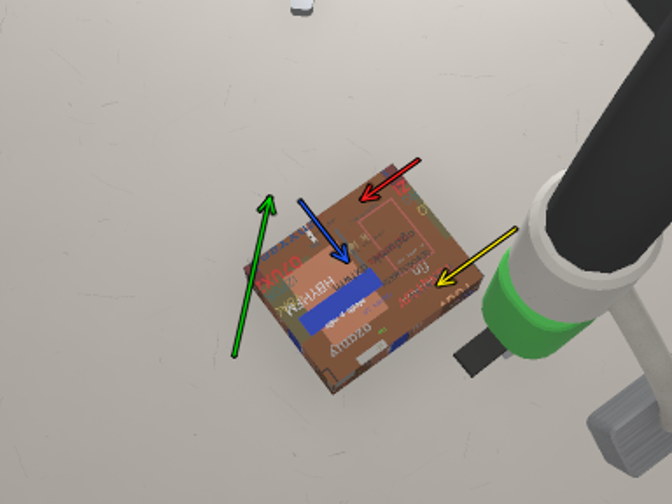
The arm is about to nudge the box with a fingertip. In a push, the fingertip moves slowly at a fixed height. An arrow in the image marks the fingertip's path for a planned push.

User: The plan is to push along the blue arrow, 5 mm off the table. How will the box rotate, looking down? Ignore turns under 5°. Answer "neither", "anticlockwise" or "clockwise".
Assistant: neither
